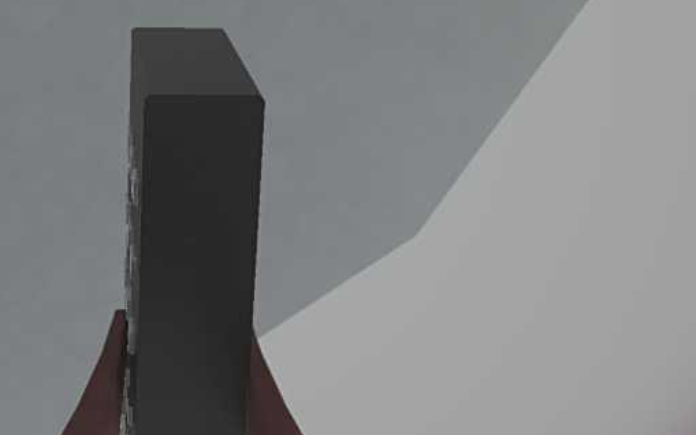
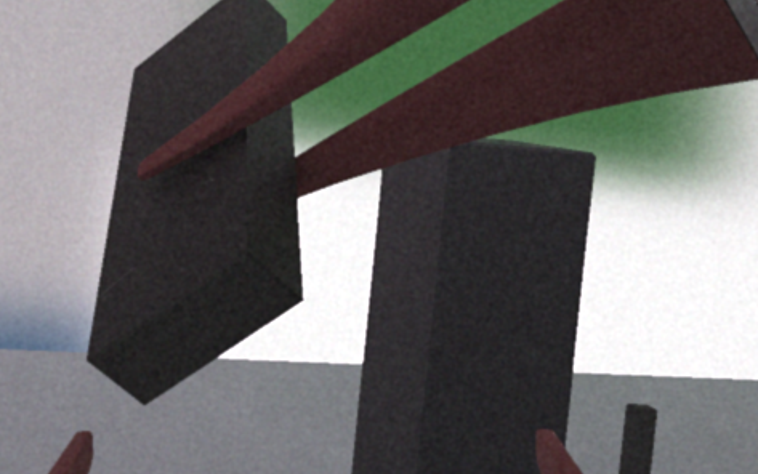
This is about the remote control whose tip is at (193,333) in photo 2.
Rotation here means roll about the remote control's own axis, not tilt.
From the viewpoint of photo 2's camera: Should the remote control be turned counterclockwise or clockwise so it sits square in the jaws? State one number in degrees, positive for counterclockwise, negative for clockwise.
-4.9
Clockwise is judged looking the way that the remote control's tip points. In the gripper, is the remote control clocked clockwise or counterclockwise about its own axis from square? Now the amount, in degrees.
clockwise, 4.9°
